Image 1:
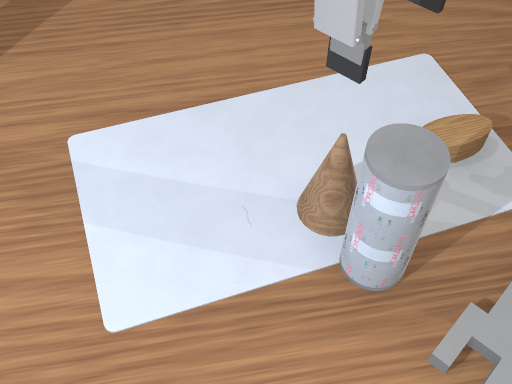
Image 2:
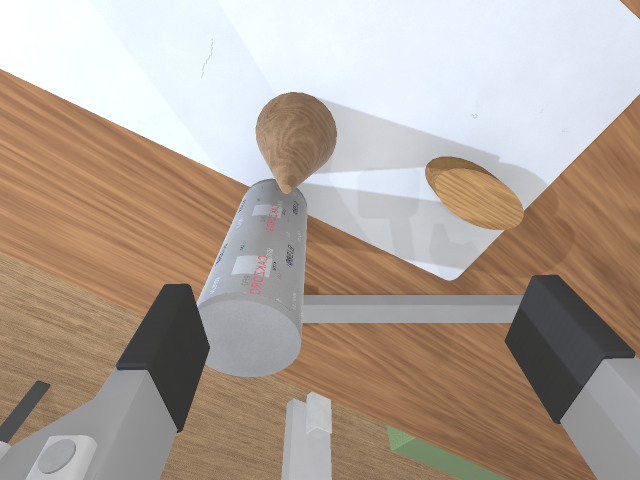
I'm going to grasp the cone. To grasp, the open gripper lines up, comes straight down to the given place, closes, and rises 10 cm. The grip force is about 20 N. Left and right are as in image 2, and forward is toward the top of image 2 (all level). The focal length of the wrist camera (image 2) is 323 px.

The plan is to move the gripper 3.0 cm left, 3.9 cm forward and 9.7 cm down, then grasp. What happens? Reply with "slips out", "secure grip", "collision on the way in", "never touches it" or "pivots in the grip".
never touches it

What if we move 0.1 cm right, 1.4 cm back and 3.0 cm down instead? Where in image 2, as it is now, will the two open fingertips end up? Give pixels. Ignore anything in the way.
(233, 285) and (464, 280)

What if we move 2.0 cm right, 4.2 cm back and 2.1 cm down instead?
(286, 352) and (504, 346)

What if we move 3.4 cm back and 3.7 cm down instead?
(242, 309) and (445, 304)

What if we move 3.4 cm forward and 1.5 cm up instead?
(141, 249) and (618, 238)
